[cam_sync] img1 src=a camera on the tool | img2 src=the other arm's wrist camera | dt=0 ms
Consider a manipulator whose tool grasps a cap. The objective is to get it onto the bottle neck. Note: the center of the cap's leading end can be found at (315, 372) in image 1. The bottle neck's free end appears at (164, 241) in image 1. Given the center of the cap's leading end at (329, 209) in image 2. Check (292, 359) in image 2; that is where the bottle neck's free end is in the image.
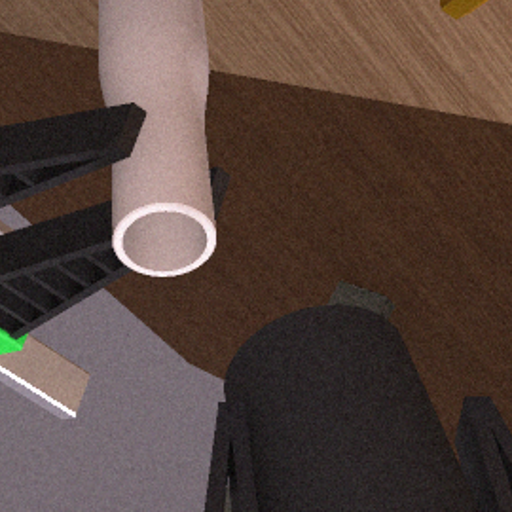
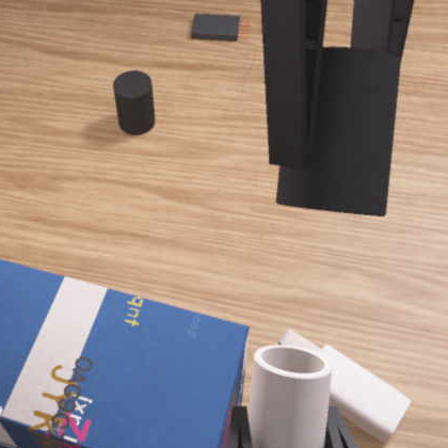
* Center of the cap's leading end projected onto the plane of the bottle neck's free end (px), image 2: (316, 332)
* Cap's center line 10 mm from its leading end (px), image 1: (343, 452)
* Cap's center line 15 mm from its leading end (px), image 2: (337, 128)
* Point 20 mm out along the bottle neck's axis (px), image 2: (304, 242)
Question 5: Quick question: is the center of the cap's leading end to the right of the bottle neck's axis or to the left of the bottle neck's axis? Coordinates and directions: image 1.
Right
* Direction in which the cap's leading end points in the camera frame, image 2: [-0.11, 0.99, -0.03]
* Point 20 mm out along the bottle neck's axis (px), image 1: (173, 379)
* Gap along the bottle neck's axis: 23.3 mm
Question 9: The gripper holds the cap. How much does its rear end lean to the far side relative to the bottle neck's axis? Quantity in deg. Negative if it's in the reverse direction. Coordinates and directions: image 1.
-3
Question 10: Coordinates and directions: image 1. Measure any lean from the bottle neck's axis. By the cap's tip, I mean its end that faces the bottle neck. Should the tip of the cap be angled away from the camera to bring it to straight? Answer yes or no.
no
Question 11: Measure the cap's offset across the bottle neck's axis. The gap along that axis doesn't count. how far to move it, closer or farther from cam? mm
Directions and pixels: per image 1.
farther, 3.1 mm
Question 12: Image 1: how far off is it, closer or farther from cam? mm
closer, 3.1 mm
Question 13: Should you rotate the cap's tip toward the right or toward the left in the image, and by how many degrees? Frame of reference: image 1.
Toward the right, 7°
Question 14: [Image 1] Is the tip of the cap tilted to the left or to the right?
The tip is tilted to the left.
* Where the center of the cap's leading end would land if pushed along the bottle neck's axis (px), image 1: (285, 210)
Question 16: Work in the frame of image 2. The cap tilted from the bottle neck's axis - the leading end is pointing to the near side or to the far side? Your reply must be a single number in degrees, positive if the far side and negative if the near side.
-8
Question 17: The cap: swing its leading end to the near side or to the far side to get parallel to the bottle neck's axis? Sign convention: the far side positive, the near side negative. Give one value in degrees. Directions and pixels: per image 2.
8
